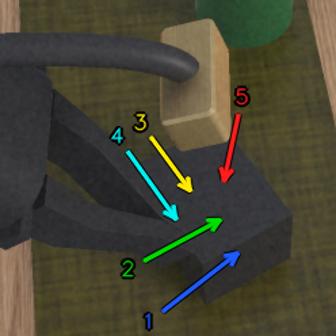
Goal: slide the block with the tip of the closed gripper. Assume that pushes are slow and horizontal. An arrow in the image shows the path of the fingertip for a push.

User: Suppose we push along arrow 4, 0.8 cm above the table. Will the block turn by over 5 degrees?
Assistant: Yes.
